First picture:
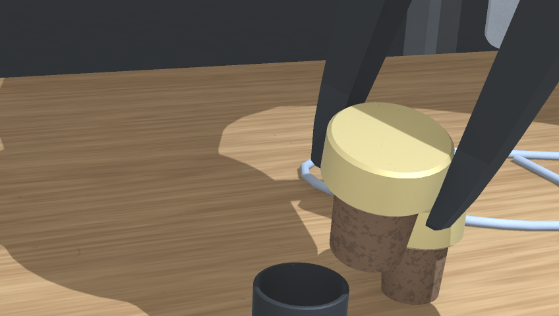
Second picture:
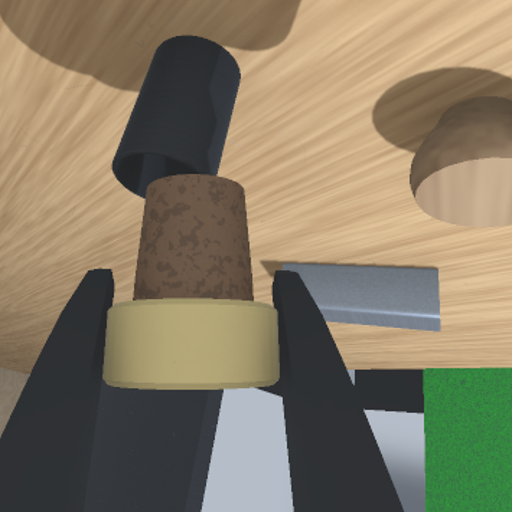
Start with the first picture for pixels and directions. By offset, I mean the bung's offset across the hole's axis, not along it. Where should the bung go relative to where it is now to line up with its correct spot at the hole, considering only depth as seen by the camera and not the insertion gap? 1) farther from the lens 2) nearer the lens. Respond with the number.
2
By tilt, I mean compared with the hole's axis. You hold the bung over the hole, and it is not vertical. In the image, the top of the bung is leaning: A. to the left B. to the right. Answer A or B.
B
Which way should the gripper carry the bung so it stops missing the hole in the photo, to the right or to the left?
It should carry it to the left.
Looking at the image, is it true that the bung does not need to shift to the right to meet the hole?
Yes
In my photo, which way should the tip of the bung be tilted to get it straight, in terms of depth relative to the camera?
Toward the camera
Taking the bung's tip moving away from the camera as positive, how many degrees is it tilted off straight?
15°
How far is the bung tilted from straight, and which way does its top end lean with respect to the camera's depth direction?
15 degrees, top end toward the camera
